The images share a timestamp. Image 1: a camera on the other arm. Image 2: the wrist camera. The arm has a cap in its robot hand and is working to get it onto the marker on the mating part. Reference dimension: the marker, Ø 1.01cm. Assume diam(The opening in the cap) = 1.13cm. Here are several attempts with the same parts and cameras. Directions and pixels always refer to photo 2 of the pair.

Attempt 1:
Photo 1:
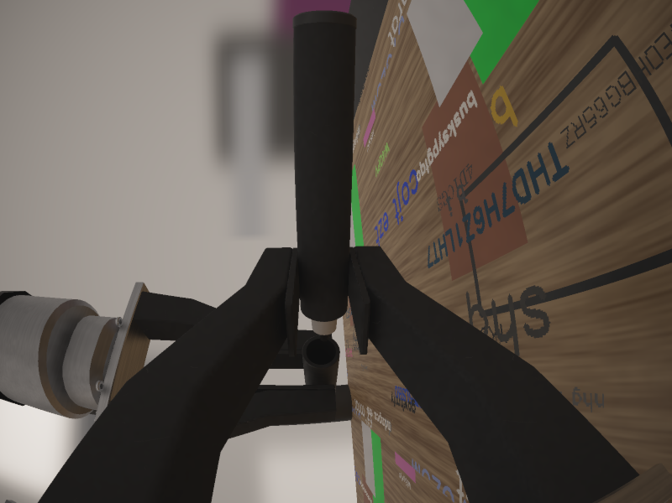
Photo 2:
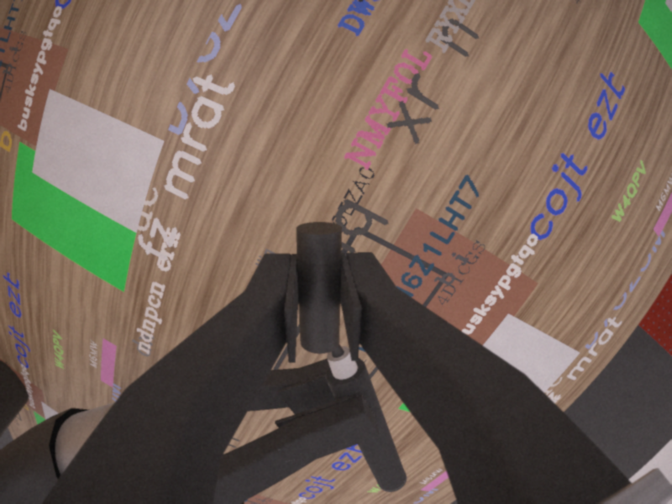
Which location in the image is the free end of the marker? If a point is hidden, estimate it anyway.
(333, 341)

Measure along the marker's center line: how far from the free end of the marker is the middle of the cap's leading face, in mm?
2 mm

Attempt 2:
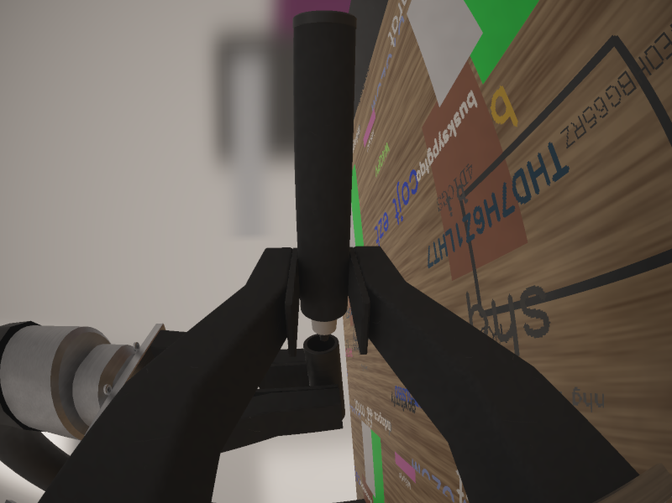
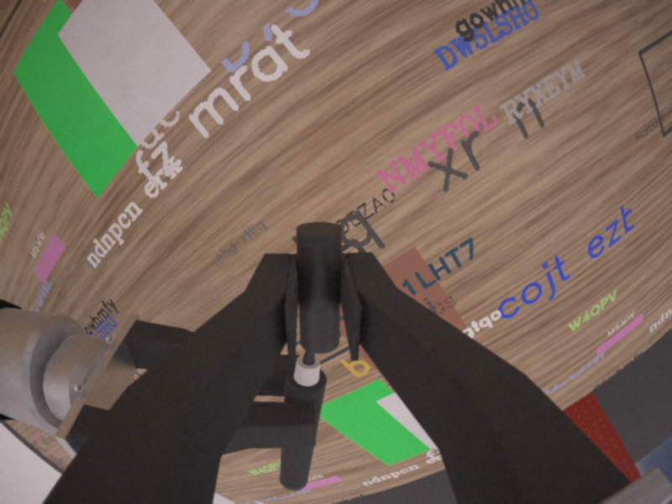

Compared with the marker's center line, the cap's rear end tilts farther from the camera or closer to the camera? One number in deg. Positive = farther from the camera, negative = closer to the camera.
4

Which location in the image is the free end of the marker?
(310, 349)

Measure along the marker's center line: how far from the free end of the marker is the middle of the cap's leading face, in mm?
5 mm

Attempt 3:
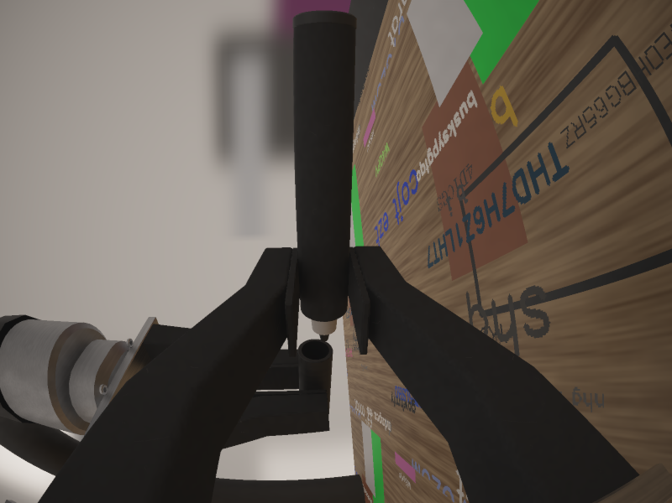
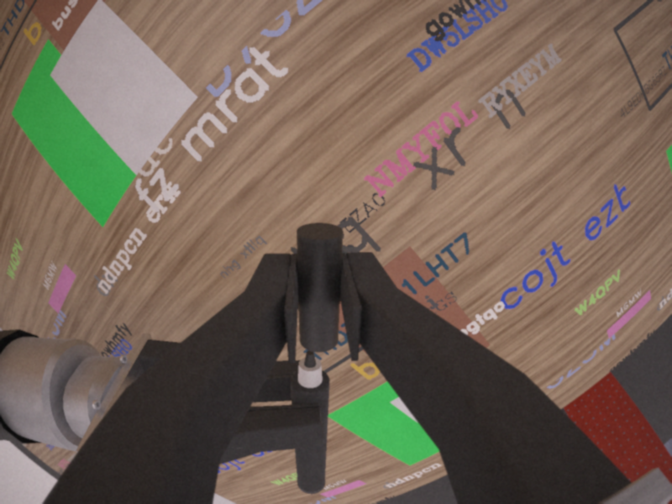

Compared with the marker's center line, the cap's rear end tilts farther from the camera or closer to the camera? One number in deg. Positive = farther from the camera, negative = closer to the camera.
-2

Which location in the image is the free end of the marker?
(310, 352)

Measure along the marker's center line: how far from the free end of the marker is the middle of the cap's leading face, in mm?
9 mm

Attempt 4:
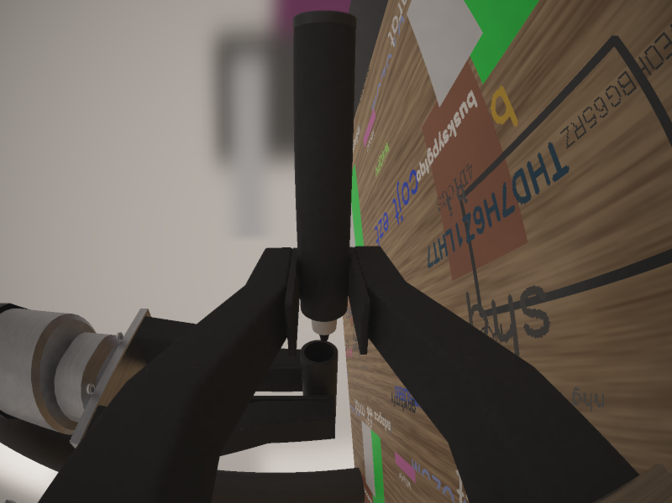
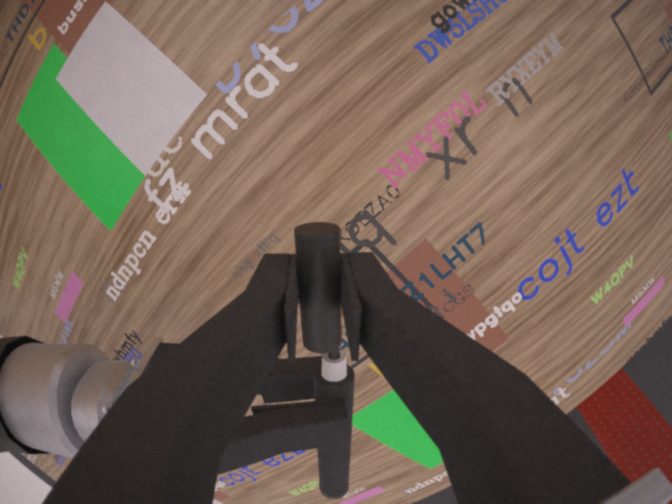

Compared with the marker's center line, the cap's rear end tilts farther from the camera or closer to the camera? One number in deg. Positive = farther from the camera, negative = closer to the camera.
-1

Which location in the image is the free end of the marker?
(334, 343)

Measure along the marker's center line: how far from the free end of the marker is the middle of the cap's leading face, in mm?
3 mm

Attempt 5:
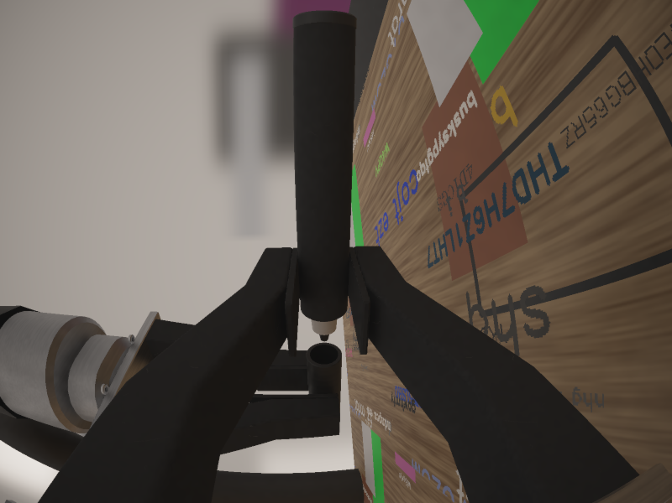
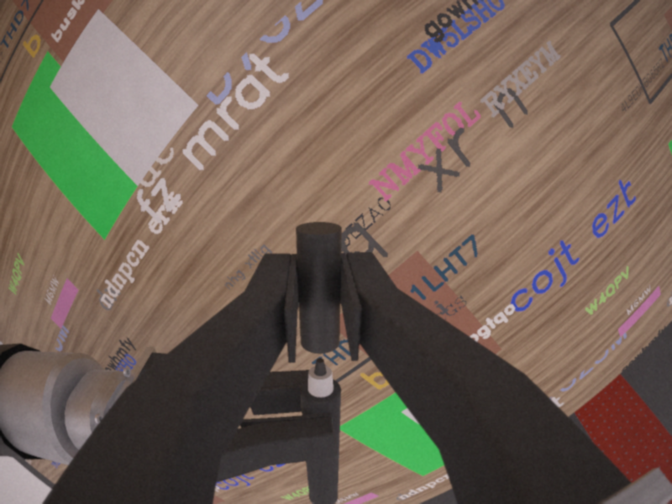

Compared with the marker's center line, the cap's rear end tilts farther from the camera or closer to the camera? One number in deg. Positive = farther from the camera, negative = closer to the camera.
0

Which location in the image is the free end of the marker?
(320, 360)

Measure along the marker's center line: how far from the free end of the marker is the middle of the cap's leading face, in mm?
9 mm
